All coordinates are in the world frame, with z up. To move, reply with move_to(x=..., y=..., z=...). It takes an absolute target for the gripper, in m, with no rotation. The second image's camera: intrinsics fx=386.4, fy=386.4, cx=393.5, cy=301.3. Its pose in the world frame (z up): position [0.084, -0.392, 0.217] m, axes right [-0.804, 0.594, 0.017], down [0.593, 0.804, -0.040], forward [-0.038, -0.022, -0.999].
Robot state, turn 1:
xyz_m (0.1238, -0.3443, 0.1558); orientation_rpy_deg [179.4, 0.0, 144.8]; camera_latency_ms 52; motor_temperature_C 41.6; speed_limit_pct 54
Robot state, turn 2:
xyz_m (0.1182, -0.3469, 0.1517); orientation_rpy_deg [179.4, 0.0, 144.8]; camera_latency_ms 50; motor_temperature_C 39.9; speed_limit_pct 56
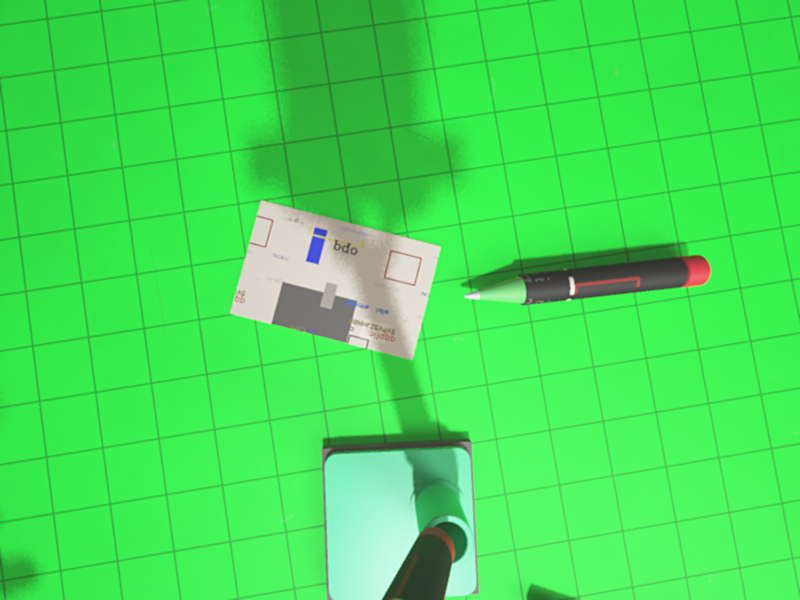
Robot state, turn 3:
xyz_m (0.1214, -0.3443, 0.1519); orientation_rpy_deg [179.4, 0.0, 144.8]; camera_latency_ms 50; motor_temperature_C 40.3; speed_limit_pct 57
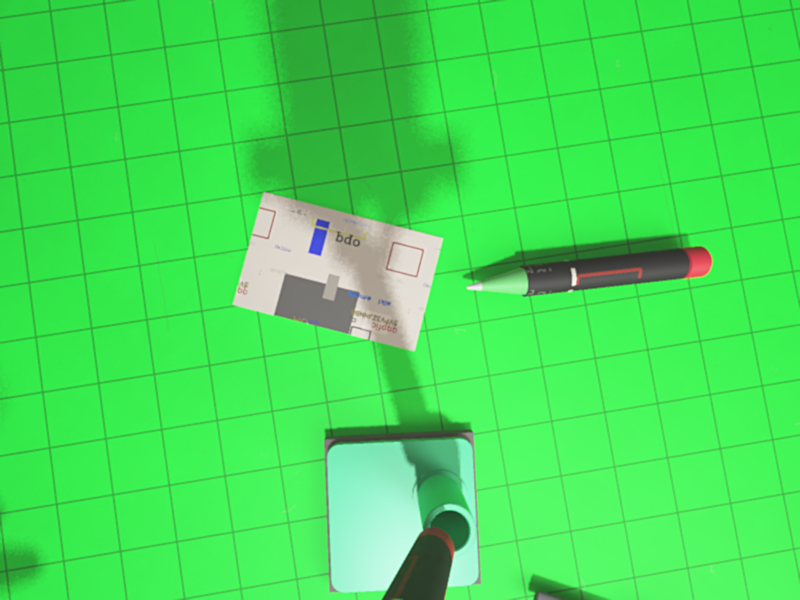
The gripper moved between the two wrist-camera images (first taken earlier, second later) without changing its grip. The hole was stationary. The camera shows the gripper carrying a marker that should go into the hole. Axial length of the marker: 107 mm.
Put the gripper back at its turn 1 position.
move_to(x=0.1238, y=-0.3443, z=0.1558)
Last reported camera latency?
50 ms
